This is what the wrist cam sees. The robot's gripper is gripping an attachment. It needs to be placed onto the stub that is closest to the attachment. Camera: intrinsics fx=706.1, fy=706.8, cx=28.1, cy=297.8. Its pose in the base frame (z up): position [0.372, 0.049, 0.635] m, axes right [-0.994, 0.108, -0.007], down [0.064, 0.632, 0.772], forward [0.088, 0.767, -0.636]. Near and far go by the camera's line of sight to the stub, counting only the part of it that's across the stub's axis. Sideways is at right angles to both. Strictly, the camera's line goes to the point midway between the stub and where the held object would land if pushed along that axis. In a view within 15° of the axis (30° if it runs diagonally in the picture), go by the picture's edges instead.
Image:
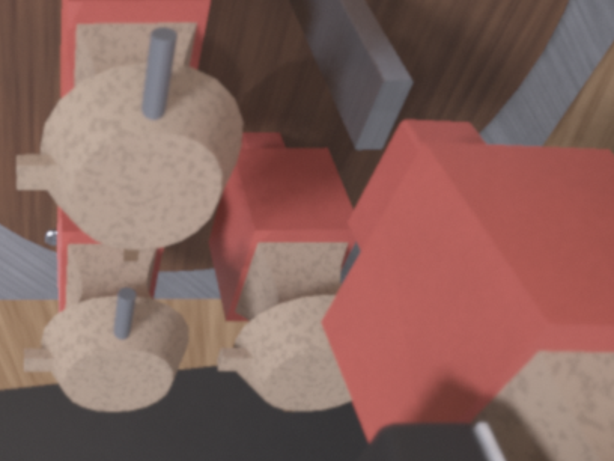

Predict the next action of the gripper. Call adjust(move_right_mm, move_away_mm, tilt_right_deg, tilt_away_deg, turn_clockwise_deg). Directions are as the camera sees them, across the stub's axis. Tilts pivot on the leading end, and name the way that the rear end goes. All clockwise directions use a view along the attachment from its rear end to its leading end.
adjust(1.1, 5.3, -3, 1, -5)

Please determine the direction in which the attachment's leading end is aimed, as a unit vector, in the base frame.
[0.04, 0.04, -1.00]

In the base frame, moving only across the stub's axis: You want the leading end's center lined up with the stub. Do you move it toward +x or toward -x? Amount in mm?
3.8 mm -x

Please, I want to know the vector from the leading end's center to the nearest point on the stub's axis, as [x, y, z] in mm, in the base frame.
[-3.8, 3.9, 0.0]

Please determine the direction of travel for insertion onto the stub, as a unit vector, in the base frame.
[0.00, 0.00, -1.00]
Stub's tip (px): (382, 116)
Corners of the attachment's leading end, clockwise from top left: (401, 118), (472, 121), (407, 226), (345, 224)
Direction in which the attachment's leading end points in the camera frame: [-0.03, -0.74, 0.67]
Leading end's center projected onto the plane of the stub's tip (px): (366, 100)
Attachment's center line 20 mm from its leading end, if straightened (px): (451, 268)
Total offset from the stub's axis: 5.5 mm
